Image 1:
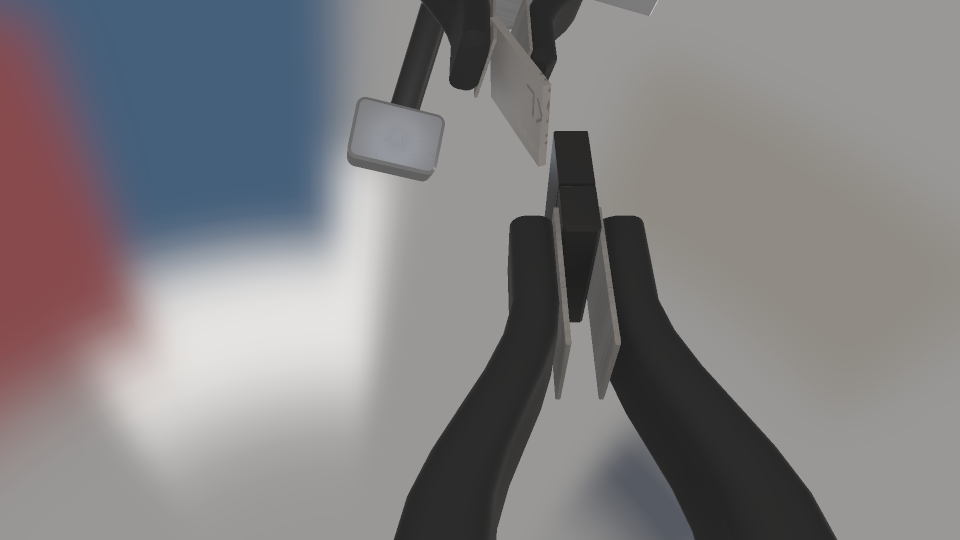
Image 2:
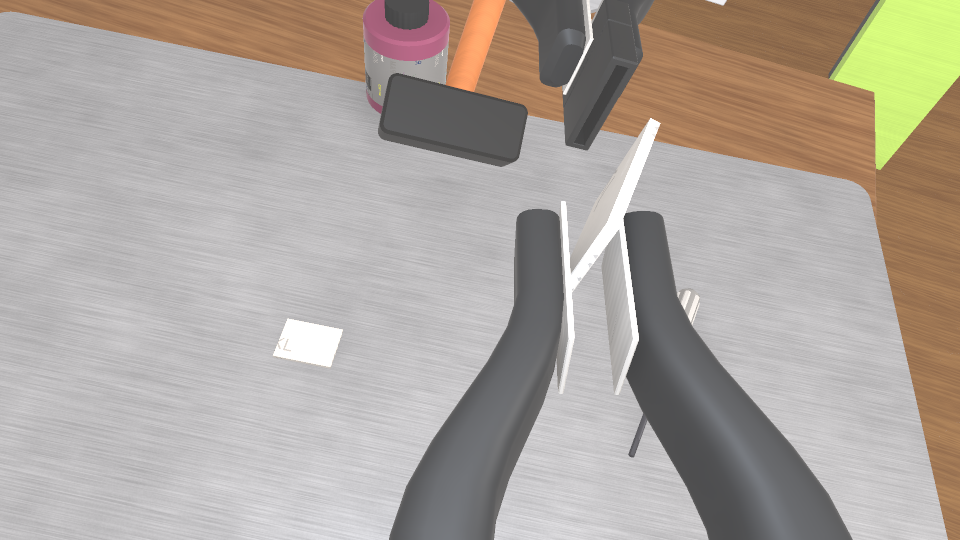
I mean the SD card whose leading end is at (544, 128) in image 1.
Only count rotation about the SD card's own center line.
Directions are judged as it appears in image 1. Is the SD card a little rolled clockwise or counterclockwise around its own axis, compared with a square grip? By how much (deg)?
19° counterclockwise
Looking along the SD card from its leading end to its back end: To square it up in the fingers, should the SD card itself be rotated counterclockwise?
no
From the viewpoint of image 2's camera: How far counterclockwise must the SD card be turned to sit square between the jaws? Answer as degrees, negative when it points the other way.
+19
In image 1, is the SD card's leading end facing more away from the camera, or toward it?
toward
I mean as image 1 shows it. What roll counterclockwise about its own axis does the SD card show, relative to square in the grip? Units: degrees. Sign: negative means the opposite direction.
+19
